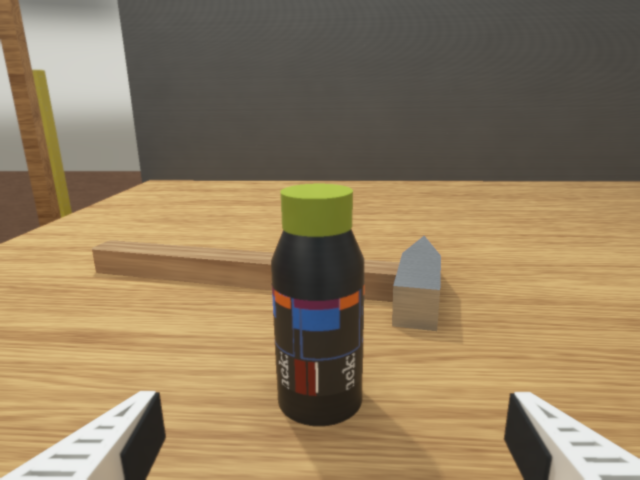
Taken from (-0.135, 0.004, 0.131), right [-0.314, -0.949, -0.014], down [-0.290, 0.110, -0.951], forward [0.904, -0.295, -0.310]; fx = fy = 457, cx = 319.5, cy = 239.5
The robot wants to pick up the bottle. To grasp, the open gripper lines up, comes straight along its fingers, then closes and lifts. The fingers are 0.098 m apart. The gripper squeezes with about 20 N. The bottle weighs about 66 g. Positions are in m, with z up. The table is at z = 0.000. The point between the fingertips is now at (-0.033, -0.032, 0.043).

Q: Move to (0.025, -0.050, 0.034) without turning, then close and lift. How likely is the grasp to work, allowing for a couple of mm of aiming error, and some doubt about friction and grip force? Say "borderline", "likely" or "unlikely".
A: likely
